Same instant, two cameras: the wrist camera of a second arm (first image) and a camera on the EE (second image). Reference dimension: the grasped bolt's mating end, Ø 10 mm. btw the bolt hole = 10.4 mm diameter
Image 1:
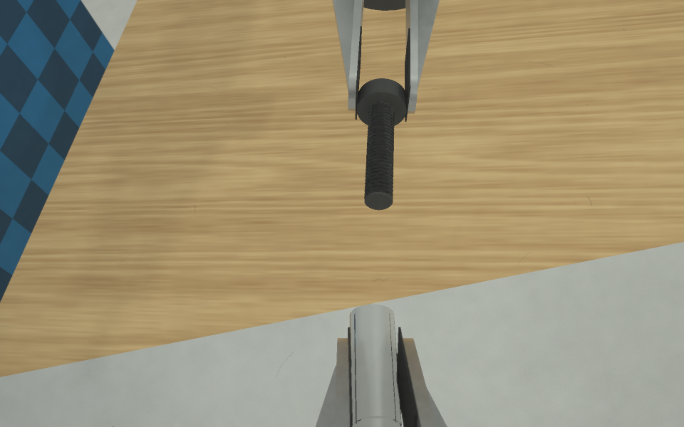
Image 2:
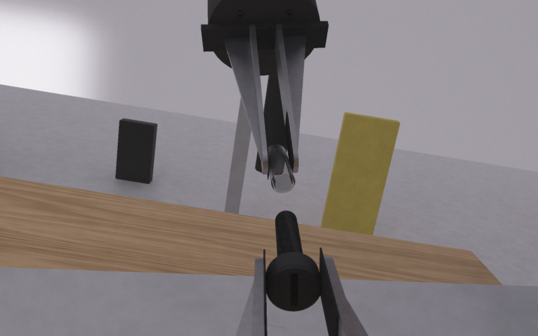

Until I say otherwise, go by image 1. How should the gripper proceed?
Swing the grasped bolt's back end 4 degrees left and 4 degrees away from the camera, pivoting on its tip. Shift the grasped bolt 4 mm left and 2 mm away from the camera. Then slide it straight in.
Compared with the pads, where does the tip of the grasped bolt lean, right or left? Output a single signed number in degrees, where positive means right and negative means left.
0
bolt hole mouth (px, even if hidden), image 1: (371, 315)
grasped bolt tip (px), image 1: (378, 202)
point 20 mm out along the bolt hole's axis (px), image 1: (369, 259)
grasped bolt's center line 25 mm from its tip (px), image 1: (380, 147)
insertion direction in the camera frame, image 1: [0.00, 0.76, -0.65]
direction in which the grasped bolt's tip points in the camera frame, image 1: [-0.06, 0.81, -0.59]
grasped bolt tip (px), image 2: (285, 219)
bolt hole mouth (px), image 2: (283, 182)
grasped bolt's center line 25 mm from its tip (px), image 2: (289, 248)
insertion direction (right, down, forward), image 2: [-0.08, -0.40, 0.91]
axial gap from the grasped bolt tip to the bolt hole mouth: 43 mm
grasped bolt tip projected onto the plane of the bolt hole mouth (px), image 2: (276, 179)
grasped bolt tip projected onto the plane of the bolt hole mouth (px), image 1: (384, 312)
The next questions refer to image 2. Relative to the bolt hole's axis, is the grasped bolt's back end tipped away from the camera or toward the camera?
toward
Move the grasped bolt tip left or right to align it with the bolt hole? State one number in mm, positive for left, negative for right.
-3
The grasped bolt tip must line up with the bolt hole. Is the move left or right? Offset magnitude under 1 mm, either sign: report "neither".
right
